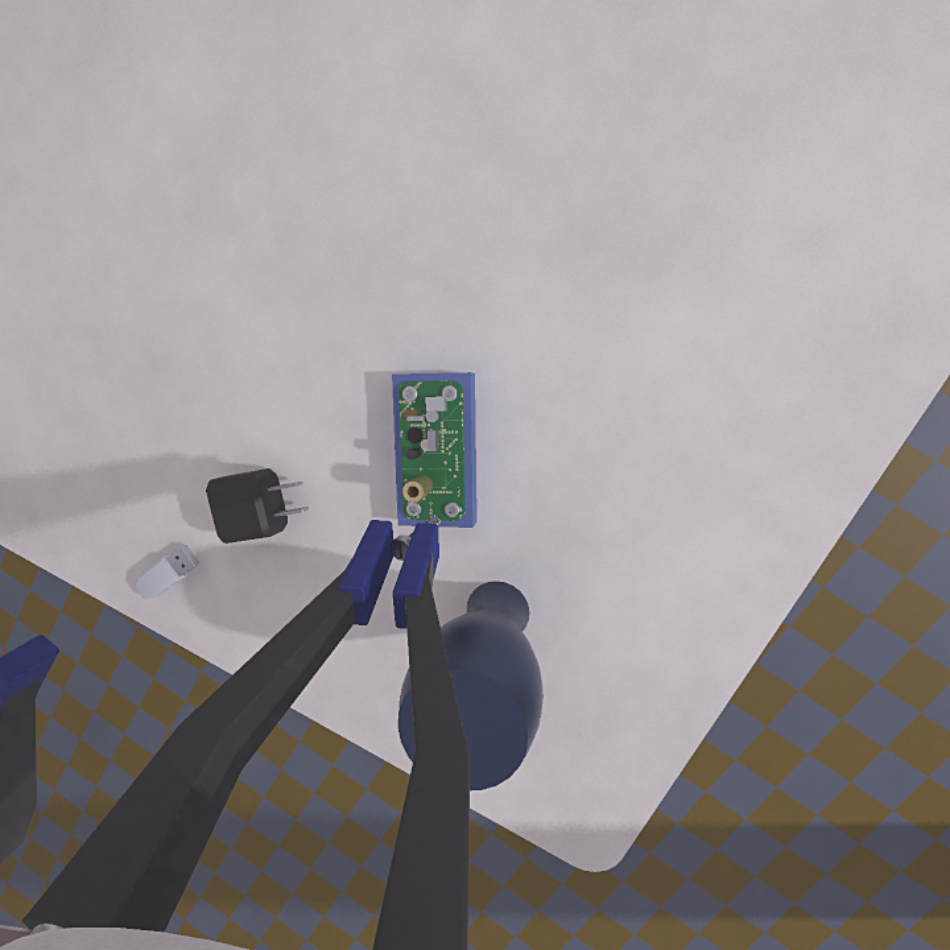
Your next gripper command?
Tilt the held bolt's rear end 11.2 degrees right and 7.5 degrees up in the image, pivoting on its tip. Move the held bolt 17.6 mm left and 4.1 mm up in the image. Then push it straight in.
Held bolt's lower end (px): x=435, y=521
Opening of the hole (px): x=412, y=491
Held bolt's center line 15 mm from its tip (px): x=416, y=536
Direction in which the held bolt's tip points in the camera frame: [0.35, -0.28, 0.89]
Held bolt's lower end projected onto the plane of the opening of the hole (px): x=453, y=502
